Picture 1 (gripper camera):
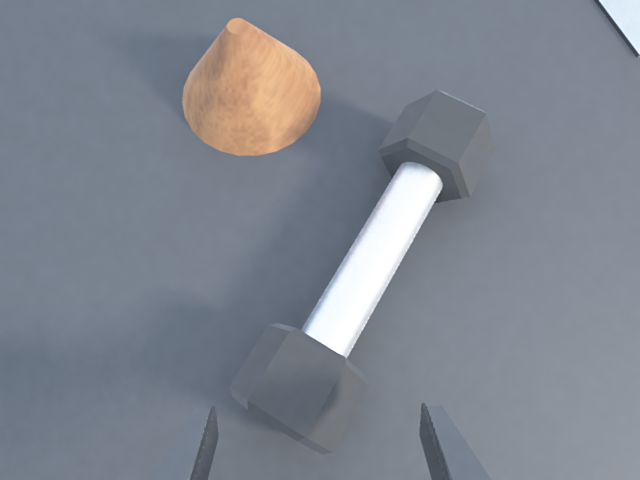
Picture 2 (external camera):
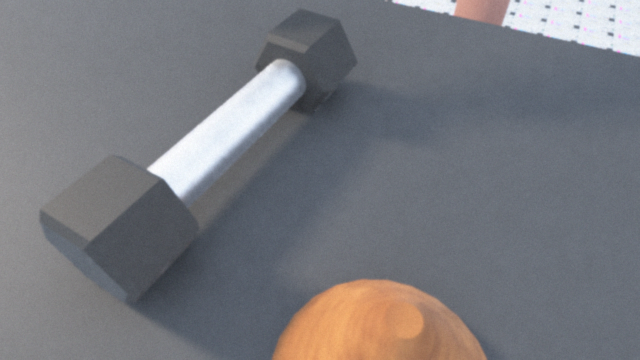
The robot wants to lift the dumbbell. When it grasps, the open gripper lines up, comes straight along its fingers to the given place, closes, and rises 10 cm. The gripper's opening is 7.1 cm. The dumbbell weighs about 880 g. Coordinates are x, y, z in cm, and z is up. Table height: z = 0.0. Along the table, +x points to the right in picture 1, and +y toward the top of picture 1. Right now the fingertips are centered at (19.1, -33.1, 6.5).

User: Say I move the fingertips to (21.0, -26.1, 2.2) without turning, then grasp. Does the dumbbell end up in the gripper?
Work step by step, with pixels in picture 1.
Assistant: Open fingertips: (284, 264) and (432, 263)
Their height above the table: 2.2 cm
Way in: clear.
The fingers overlap it by 2.2 cm from their tips.
They meet a corner or a slope.
That's too steep for friction to hold.
Answer: No
